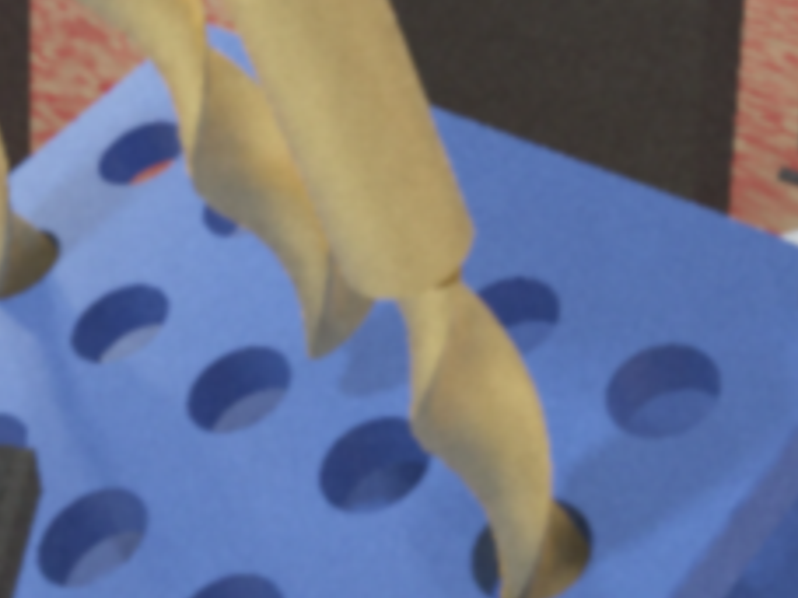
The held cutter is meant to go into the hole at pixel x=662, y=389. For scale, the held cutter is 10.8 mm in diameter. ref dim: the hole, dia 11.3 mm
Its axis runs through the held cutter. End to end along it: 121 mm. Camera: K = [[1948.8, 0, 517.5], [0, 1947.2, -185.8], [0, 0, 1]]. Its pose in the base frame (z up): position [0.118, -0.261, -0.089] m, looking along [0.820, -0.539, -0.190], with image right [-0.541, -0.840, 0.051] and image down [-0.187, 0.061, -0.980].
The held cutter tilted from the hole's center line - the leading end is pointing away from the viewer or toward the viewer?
Away
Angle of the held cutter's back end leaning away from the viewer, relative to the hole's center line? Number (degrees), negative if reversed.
-3
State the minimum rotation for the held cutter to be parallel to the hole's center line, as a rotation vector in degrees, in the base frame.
[6, 1, 0]
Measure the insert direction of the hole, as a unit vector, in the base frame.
[0.12, -0.44, -0.89]
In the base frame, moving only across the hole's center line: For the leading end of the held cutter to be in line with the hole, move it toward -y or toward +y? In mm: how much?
17.4 mm -y
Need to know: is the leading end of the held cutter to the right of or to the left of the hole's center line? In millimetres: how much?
25.9 mm left
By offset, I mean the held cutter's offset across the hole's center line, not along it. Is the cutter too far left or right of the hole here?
left
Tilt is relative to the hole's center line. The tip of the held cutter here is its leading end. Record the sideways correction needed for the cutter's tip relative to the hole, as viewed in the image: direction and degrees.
Left, 6°
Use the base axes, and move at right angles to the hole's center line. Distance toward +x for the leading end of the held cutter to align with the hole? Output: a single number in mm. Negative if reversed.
-25.9
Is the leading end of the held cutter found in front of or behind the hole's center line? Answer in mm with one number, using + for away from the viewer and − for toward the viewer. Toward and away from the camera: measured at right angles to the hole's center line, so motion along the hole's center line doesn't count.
18.3
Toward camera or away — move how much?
18.3 mm toward the camera.
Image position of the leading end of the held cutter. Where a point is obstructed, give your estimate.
(344, 317)
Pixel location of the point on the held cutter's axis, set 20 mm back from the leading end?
(260, 184)
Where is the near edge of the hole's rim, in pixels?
(683, 432)
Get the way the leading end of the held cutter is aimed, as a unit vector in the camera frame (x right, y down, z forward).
[0.34, 0.76, 0.55]
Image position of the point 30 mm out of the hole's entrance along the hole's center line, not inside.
(584, 154)
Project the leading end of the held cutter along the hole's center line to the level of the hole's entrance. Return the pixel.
(365, 365)
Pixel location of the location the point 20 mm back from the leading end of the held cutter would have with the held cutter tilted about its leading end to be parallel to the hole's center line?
(278, 168)
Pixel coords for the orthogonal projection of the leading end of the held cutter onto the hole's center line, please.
(646, 339)
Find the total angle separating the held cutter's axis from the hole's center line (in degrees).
6
